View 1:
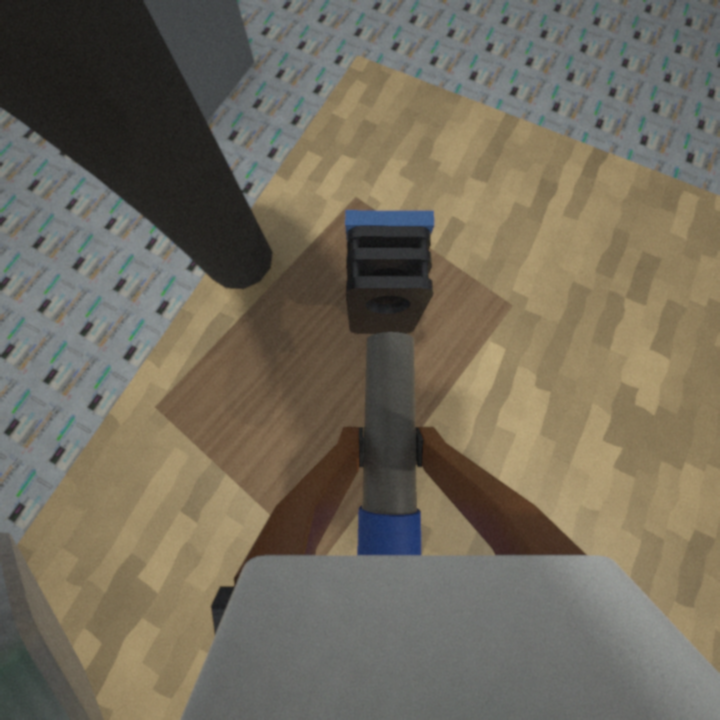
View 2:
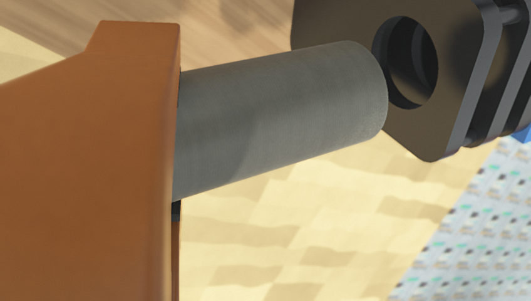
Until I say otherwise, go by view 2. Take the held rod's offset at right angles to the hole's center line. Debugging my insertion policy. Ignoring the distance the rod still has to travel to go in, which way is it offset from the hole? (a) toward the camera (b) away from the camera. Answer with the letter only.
a

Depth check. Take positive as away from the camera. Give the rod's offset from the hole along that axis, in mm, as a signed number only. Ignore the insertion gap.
-5.6

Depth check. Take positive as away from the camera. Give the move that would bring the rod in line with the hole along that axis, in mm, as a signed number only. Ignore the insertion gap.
+5.6

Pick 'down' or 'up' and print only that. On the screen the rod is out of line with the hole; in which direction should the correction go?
up

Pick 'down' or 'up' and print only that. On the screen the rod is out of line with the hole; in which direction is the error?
down

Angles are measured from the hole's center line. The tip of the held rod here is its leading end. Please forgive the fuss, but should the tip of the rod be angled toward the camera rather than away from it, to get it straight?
Yes
